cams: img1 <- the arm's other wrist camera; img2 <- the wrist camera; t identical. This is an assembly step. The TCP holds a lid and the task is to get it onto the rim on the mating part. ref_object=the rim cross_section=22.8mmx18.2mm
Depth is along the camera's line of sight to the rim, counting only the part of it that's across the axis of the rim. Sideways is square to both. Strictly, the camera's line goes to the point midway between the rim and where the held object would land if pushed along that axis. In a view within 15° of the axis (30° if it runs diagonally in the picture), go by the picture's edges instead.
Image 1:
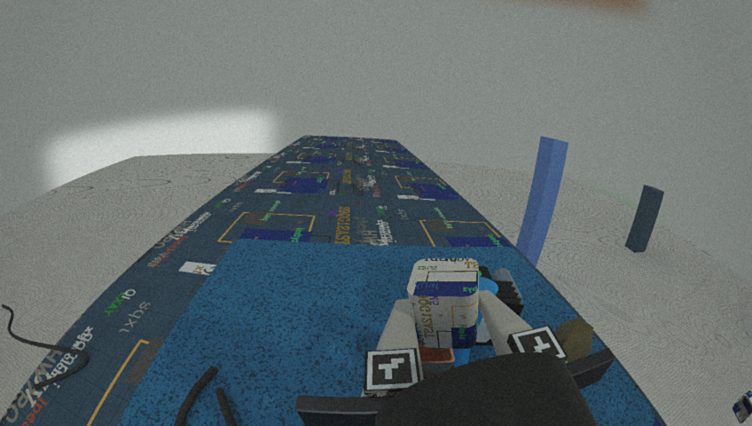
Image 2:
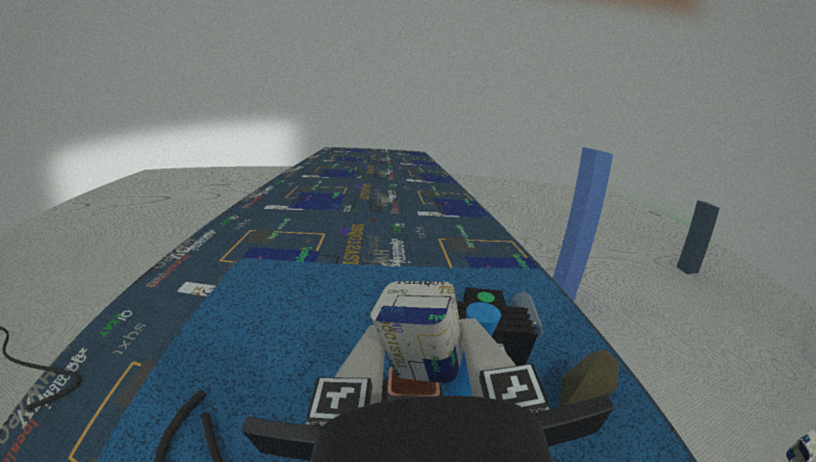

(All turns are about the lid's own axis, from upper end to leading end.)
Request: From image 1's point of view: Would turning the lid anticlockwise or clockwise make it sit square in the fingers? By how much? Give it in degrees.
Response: 18° anticlockwise
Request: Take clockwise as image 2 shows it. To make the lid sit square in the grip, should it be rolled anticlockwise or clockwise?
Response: Anticlockwise
